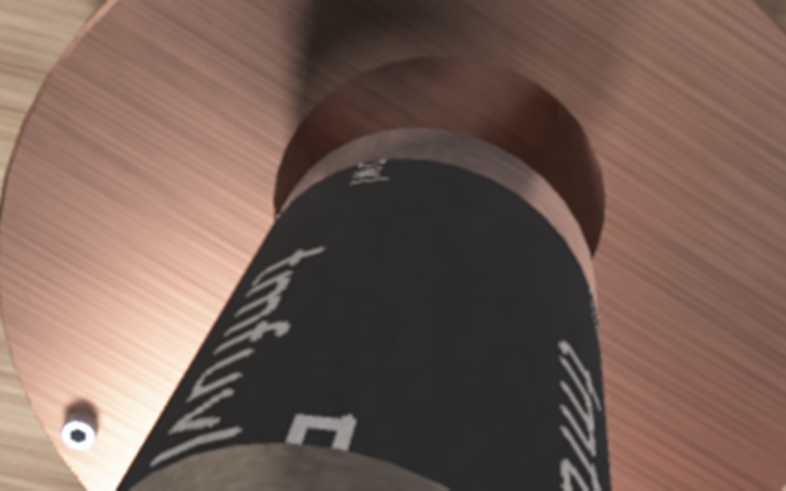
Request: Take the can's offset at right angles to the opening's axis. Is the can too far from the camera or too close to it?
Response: Too far from the camera, by 5 mm.
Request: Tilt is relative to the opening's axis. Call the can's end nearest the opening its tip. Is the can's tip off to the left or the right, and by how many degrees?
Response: The right, 10°
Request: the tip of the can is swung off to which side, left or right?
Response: right
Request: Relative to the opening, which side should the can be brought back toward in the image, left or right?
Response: Right
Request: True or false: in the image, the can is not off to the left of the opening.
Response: False
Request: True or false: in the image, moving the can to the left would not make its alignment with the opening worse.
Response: False
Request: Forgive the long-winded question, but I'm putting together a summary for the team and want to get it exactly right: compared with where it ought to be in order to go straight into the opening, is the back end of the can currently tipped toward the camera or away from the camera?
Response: Toward
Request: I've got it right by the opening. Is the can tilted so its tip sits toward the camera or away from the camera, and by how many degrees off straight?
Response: Tip away from the camera, 6°
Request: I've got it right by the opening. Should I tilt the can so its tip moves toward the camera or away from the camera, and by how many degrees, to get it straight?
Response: Tip toward the camera, 6°
